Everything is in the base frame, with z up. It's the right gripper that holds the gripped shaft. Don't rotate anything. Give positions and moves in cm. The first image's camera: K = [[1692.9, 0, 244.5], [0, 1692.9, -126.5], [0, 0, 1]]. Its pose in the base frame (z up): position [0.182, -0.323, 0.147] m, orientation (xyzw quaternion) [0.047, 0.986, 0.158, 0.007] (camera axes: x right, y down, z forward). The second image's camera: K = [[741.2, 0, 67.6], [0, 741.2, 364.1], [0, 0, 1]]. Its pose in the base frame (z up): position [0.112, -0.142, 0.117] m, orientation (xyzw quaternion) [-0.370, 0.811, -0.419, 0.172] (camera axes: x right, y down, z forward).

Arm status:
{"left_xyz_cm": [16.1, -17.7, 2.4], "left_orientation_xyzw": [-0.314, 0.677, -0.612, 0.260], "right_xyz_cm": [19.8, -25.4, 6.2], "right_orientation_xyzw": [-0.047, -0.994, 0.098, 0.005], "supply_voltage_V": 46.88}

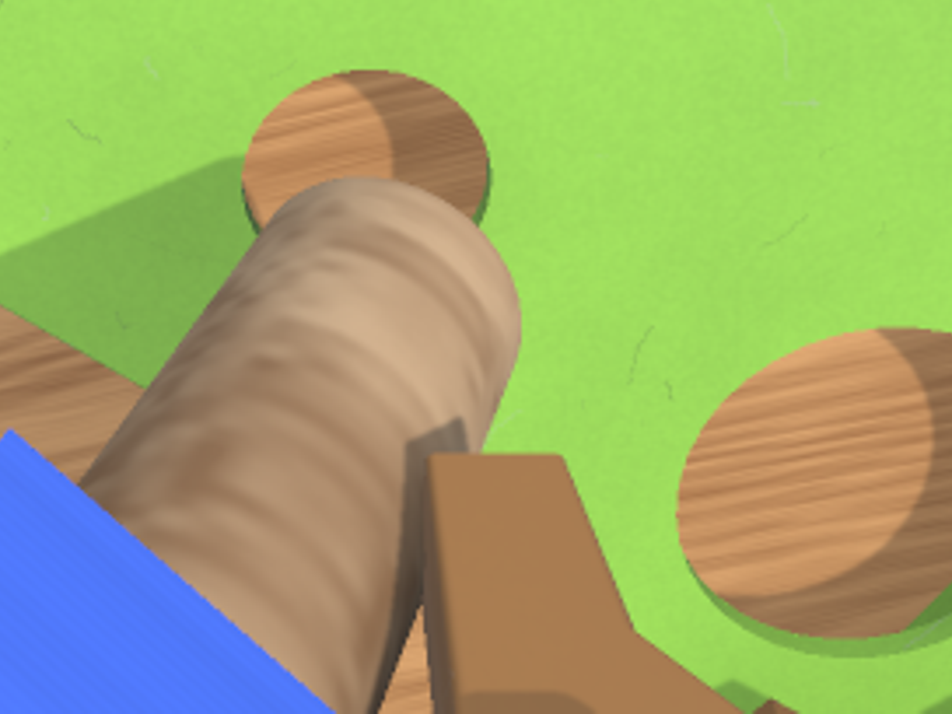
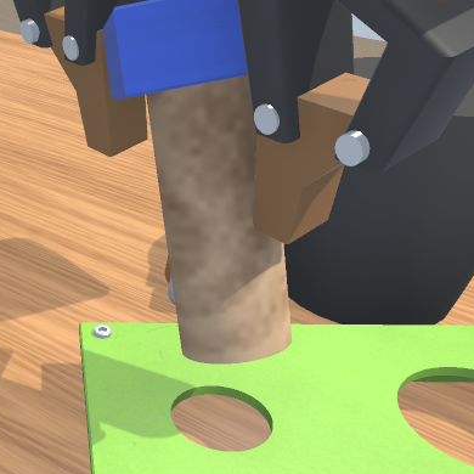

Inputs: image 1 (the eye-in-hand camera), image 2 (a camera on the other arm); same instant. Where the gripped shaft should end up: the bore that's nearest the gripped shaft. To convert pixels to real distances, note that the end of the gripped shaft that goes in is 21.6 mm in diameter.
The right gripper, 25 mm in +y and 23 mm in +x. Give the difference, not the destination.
[2.3, 2.5, 0.0]
